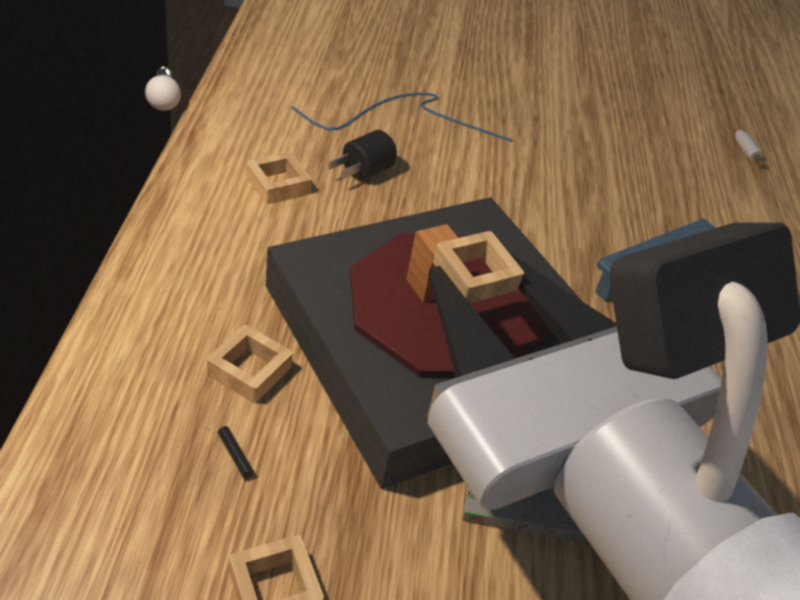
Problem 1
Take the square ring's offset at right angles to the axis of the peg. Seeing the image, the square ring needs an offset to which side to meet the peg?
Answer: The left

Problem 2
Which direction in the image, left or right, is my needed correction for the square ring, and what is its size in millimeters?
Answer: Left, 22 mm

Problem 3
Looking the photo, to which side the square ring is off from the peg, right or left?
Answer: Right

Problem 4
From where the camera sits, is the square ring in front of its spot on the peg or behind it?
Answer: in front

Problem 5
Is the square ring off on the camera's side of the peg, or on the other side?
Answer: the camera's side

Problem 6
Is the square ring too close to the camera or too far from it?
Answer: Too close
